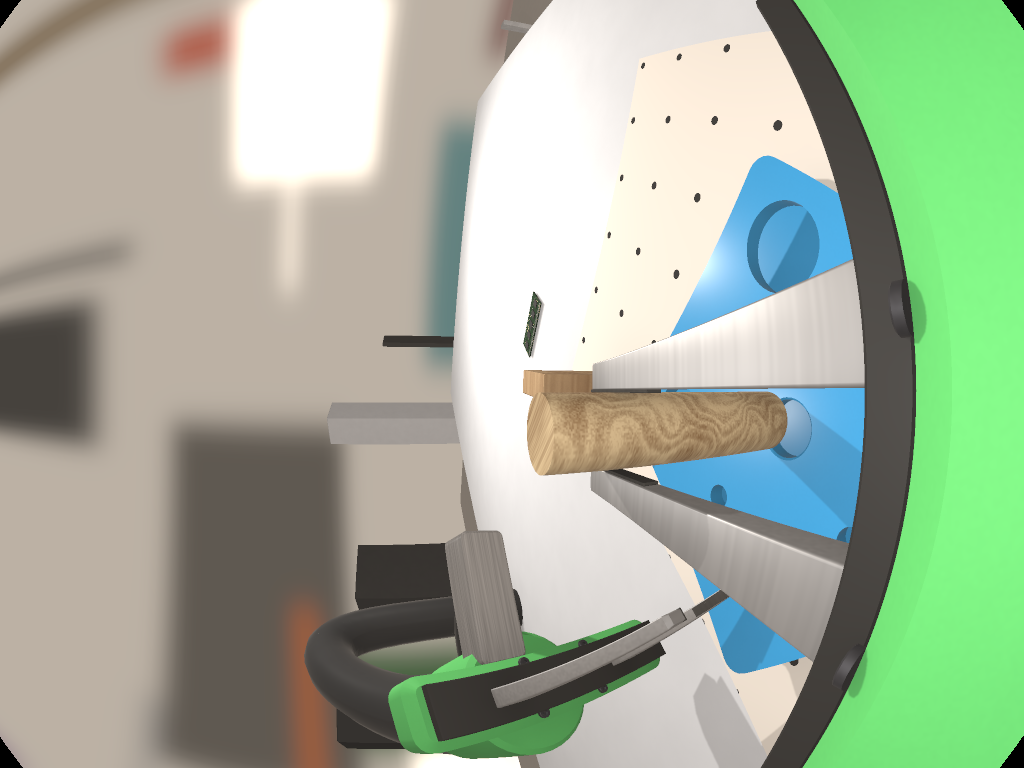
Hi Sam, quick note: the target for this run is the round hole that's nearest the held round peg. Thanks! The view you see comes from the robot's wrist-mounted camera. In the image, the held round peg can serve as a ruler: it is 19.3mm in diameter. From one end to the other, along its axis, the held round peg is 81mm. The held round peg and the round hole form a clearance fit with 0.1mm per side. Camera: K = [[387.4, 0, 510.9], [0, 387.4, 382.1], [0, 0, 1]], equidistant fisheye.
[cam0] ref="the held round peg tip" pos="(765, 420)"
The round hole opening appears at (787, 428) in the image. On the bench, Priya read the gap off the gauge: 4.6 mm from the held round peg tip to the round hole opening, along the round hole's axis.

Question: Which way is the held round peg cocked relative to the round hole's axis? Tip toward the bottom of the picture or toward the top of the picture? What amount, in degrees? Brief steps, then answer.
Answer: Tip at (765, 420)
50 mm back along its center line: (649, 428)
If it were straight, that would be at (649, 429)
The difference has a component of 0.7 px toward the top of the picture
At about 3.79 px/mm, that's 0.7 / 3.79 = 0.2 mm
Its tail end leans asin(0.2 / 50) = 0° that way
=> 0 degrees

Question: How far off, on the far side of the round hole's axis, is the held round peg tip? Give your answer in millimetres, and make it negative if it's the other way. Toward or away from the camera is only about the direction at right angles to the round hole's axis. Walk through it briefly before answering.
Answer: Tip at (765, 420), round hole at (787, 428)
Gap along the axis ≈ 4.6 mm
Pushed straight in, it lands at (773, 419)
Its miss has a component of 13.3 px to the far side
Scale that way ≈ 2.24 px/mm
Offset = 13.3 / 2.24 = 5.9 mm
=> 5.9

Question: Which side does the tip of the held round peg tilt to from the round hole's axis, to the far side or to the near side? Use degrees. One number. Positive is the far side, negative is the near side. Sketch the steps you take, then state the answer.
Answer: Tip at (765, 420)
50 mm back along its center line: (649, 428)
If it were straight, that would be at (649, 429)
The difference has a component of 0.3 px to the near side
At about 2.14 px/mm, that's 0.3 / 2.14 = 0.1 mm
Its tail end leans asin(0.1 / 50) = 0° that way
=> 0
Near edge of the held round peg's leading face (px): (787, 417)
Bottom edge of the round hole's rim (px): (788, 458)
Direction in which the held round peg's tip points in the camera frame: [0.97, 0.01, 0.26]
